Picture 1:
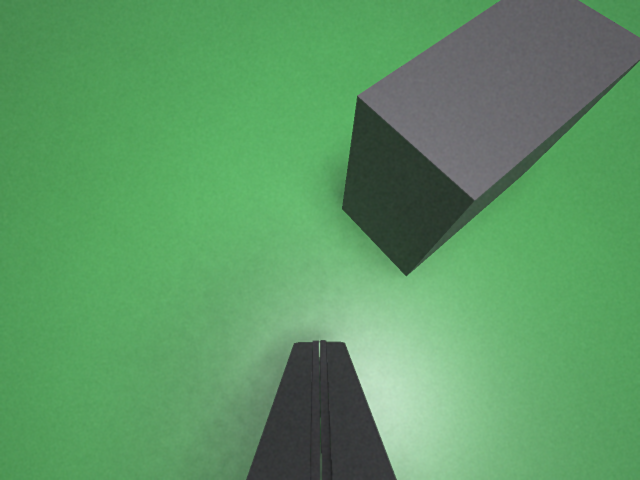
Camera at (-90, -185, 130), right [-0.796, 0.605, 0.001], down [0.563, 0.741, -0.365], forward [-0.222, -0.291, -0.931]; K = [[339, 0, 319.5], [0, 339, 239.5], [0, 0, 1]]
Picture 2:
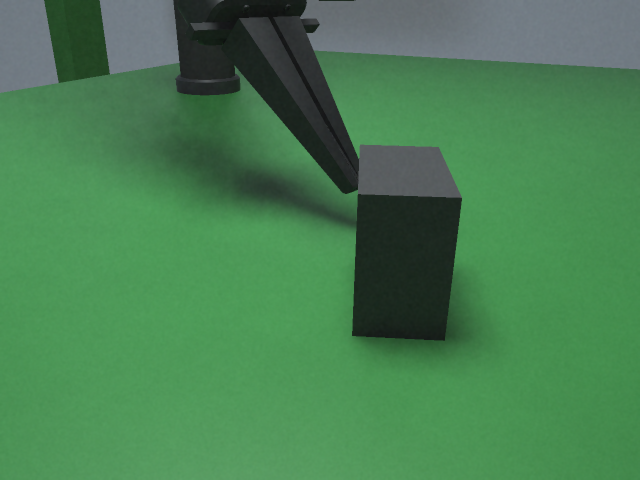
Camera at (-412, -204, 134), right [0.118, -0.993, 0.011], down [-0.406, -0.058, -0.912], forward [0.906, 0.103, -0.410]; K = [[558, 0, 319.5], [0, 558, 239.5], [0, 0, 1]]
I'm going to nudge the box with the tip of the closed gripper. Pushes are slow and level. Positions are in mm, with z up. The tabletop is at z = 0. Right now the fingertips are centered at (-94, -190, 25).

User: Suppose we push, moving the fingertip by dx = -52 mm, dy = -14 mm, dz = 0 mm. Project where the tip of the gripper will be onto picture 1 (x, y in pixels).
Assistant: (416, 220)

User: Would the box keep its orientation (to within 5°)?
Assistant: Yes.

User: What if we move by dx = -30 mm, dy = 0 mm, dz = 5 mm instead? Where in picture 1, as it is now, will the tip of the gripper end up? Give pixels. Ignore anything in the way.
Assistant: (399, 287)

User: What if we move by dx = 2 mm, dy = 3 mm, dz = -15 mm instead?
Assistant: (320, 364)

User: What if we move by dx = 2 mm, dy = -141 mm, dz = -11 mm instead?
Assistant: (124, 91)

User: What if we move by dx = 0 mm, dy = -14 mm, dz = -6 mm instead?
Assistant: (294, 317)
